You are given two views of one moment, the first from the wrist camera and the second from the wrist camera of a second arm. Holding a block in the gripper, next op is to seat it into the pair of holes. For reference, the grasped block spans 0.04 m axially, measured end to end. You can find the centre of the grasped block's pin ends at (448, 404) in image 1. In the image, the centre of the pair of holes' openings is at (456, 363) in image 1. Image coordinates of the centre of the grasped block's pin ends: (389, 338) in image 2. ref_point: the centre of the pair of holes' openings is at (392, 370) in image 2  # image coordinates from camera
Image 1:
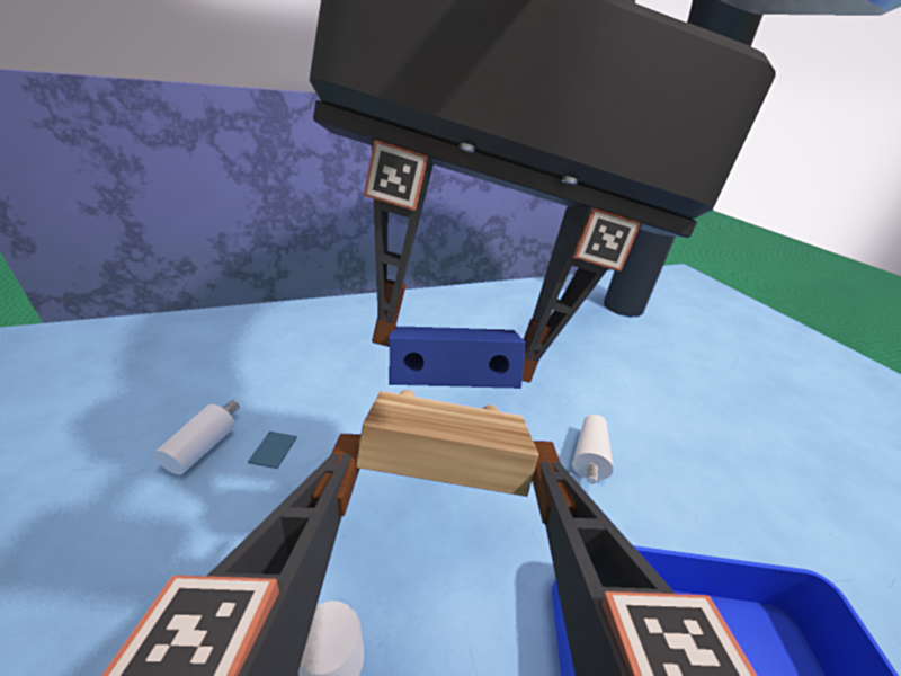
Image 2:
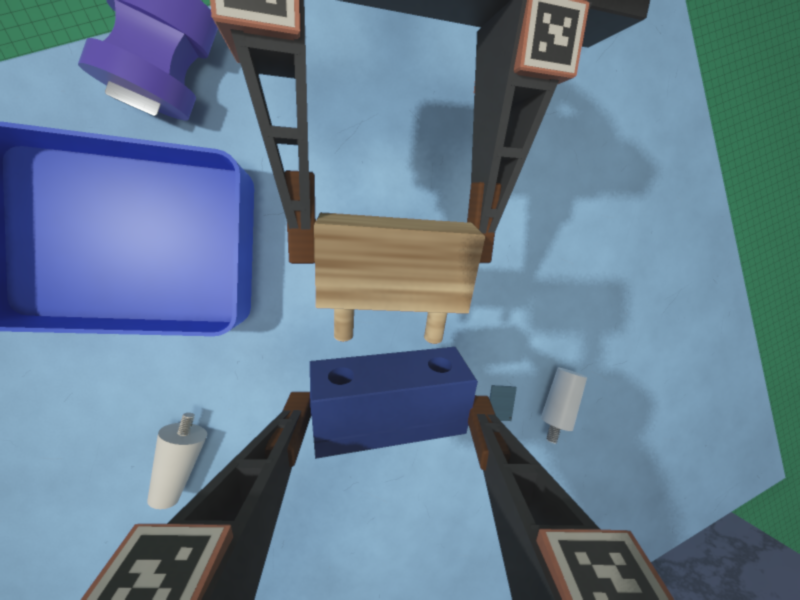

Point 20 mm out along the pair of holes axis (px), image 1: (459, 381)
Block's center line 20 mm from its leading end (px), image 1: (447, 428)
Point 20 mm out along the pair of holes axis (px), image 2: (395, 313)
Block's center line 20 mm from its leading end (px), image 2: (394, 286)
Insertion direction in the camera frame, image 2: [-0.06, 0.88, 0.47]
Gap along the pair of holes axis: 0.8 mm
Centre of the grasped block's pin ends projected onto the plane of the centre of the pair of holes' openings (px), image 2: (388, 340)
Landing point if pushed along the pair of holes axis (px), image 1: (448, 404)
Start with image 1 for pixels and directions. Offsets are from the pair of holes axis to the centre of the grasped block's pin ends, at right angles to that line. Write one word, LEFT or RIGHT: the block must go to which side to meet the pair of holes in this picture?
RIGHT
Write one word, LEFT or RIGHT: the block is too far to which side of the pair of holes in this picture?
LEFT
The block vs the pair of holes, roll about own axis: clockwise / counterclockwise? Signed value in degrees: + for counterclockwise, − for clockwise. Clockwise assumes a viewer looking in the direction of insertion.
-8
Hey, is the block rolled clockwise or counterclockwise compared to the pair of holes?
Clockwise
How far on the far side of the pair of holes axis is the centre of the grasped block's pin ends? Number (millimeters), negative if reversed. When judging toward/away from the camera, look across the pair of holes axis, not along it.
15.2
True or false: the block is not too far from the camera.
False
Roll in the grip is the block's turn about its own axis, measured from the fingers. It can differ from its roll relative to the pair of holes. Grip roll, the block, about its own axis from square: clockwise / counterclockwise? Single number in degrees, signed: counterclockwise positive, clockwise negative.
-8
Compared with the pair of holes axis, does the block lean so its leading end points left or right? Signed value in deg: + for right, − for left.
2
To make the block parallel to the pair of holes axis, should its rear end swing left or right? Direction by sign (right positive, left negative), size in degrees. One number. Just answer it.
2
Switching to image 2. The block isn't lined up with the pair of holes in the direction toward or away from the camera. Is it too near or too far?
Too far
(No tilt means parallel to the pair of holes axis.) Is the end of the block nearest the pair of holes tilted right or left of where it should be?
left
